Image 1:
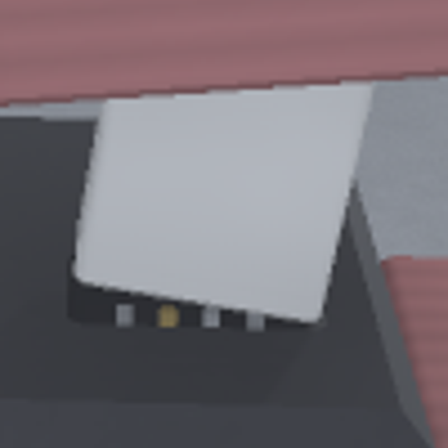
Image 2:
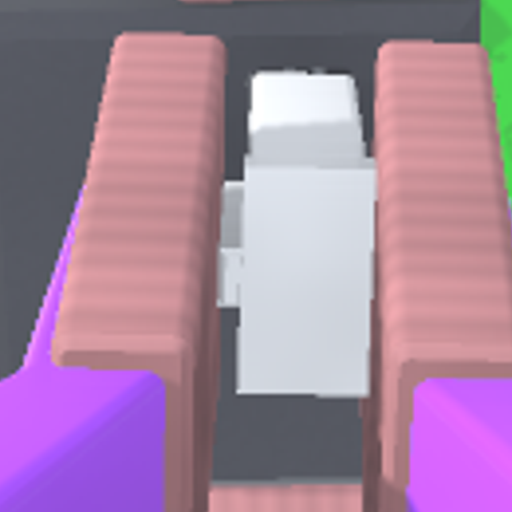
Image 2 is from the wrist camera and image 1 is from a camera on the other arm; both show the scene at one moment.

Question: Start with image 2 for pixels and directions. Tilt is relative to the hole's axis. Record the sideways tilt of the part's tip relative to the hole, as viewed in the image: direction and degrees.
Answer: Left, 2°

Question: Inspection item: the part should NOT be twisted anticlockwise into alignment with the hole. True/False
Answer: False

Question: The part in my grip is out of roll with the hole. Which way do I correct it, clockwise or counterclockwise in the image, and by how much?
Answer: Counterclockwise, by 3°.

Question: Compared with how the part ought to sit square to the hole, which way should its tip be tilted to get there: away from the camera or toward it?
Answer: Toward it
